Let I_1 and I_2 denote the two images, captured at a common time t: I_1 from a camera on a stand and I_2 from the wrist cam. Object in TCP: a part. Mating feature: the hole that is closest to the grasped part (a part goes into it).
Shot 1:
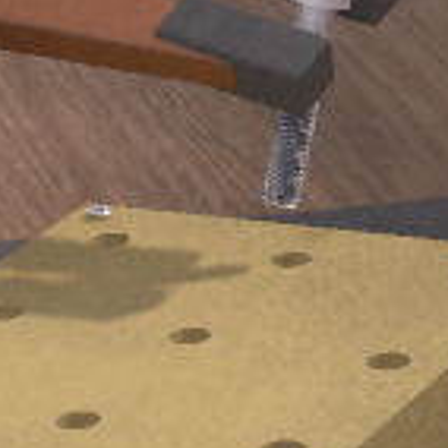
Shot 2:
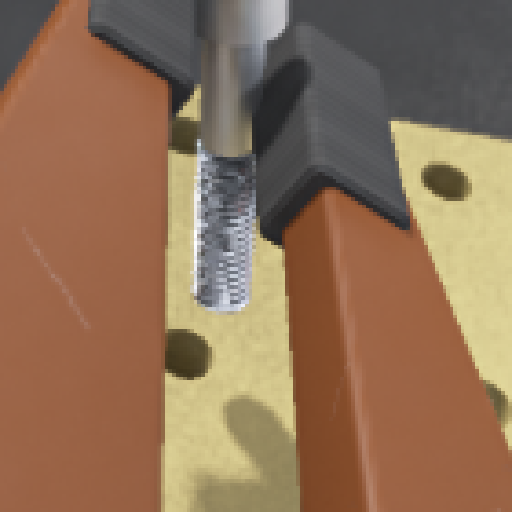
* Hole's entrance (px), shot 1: x=290, y=260
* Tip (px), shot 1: x=280, y=202
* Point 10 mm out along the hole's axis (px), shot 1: x=285, y=199
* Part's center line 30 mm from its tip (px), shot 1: x=316, y=14
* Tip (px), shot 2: x=221, y=296
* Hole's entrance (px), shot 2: x=183, y=353
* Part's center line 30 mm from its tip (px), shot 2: x=234, y=39
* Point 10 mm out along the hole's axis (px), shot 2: x=206, y=293
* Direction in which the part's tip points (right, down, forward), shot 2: [0.00, 0.88, 0.48]
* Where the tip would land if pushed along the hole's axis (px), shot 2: x=197, y=357
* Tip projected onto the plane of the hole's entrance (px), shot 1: x=285, y=263

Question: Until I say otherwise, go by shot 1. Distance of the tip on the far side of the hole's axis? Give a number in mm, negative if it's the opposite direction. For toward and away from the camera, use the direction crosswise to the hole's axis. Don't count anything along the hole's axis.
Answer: -1

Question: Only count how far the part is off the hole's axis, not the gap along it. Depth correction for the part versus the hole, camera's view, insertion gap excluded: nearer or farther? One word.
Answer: farther

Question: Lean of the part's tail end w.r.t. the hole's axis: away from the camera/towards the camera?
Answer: Away

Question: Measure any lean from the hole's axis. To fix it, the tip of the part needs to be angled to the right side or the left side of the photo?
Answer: It needs to be angled to the right side.

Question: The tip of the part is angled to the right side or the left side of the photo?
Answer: It is angled to the left side.

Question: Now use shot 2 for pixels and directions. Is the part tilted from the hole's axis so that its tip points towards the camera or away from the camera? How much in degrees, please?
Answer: Towards, 7 deg
